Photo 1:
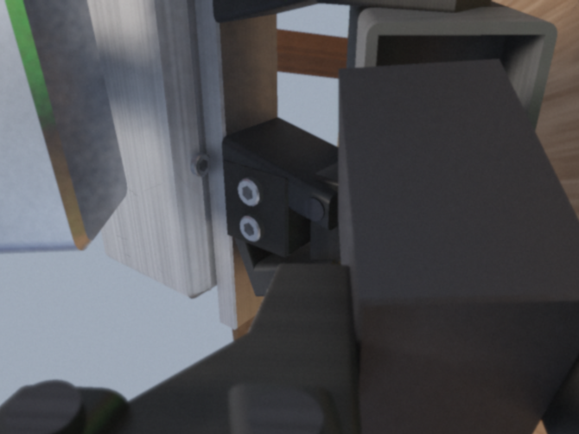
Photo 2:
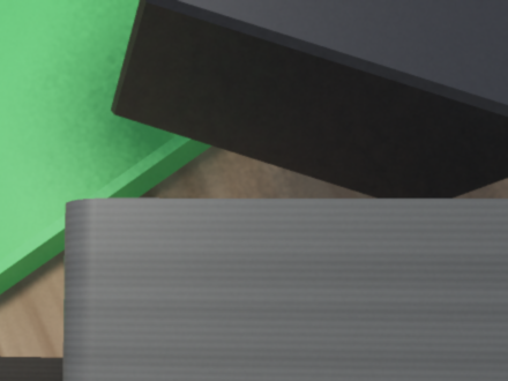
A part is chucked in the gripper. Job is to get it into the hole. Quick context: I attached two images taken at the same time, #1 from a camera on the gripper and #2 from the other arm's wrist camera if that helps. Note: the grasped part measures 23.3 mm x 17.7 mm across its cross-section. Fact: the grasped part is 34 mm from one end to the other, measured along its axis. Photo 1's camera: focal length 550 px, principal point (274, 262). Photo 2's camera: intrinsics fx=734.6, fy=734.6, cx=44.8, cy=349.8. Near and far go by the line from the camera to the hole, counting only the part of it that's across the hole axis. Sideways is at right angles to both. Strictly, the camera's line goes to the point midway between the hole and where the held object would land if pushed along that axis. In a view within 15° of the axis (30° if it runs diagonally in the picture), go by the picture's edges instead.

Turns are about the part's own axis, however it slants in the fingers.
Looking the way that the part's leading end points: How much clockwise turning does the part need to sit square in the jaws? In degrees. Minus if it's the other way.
3

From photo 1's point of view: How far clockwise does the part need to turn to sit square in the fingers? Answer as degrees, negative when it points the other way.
3

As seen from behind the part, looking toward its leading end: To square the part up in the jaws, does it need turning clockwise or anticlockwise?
Clockwise

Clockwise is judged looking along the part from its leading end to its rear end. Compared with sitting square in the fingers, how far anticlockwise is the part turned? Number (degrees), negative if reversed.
-3
